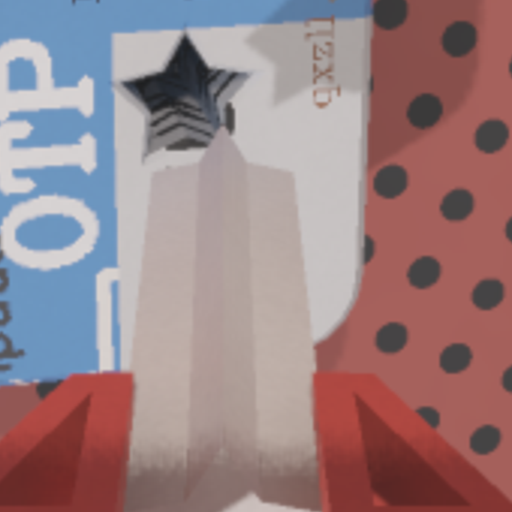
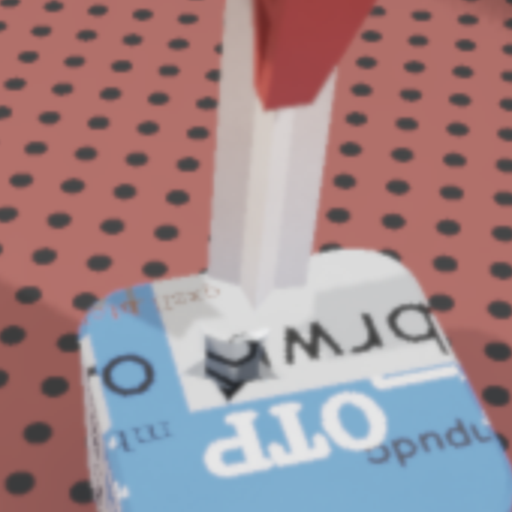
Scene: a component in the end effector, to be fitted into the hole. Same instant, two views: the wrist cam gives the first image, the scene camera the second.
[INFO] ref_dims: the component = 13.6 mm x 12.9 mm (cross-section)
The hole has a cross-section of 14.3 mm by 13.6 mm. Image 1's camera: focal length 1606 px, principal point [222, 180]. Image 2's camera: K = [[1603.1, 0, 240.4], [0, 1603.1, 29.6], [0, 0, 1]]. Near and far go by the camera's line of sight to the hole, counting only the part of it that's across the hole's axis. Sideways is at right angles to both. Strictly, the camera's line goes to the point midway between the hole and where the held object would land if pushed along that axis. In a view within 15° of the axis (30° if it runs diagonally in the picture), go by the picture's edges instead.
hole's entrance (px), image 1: [188, 101]
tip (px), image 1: [222, 193]
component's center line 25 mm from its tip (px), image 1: [222, 306]
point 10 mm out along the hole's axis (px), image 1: [208, 132]
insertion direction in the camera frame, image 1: [-0.22, -0.36, 0.91]
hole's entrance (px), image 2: [231, 361]
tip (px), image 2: [257, 269]
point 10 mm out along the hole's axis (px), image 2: [231, 310]
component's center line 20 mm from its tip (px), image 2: [267, 178]
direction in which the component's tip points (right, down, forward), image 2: [-0.05, 0.70, 0.71]
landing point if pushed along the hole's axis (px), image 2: [256, 356]
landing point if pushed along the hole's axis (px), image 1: [188, 134]
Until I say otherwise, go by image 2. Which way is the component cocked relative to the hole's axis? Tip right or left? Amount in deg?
3° left
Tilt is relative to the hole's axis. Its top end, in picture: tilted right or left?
right
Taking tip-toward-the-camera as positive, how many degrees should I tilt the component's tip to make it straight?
12 degrees
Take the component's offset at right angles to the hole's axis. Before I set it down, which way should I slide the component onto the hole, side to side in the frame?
Left
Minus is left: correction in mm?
-3.6 mm
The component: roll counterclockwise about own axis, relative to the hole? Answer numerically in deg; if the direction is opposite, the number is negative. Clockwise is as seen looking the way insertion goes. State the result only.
0
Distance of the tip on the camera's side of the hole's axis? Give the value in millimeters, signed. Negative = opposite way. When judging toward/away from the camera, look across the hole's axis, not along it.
-1.0
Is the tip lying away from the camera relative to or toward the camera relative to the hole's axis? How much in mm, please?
1.0 mm away
